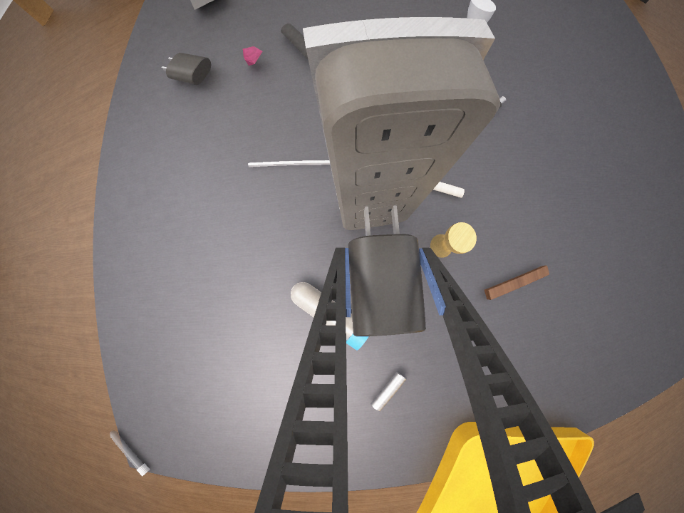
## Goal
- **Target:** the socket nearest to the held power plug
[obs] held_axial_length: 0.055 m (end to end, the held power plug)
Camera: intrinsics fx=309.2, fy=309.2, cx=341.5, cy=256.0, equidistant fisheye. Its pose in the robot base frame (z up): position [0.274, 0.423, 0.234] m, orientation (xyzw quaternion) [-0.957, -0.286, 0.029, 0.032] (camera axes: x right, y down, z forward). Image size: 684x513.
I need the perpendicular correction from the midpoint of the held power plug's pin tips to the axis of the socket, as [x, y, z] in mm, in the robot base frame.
[3.5, 3.2, -9.9]
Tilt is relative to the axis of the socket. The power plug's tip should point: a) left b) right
a
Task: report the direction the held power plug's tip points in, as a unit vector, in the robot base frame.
[-0.59, 0.79, -0.13]
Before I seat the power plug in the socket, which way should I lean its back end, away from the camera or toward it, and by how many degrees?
Away from the camera, by 8 degrees.
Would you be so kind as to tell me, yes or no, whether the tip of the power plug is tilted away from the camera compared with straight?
Yes
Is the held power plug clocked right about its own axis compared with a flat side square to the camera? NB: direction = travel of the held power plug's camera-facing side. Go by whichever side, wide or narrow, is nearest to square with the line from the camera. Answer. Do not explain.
Yes
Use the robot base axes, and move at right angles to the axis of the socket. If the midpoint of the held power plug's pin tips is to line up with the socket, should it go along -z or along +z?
-z
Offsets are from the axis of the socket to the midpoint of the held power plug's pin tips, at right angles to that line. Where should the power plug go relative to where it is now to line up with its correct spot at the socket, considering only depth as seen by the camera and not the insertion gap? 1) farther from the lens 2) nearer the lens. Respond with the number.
1
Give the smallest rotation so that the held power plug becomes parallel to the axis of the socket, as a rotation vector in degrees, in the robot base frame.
[5, 5, 6]
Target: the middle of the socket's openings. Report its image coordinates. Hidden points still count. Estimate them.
[385, 196]
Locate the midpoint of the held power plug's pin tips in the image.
[379, 207]
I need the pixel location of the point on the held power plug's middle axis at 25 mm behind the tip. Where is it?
[384, 262]
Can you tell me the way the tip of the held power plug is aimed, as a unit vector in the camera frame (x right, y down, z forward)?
[-0.05, -0.98, 0.21]
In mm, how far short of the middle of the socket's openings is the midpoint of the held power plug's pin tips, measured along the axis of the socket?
7 mm
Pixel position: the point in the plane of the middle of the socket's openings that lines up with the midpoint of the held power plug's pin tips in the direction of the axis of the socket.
[376, 192]
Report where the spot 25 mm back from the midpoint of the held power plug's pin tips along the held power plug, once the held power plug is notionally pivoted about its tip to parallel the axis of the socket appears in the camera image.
[389, 262]
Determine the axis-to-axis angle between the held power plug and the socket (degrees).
9
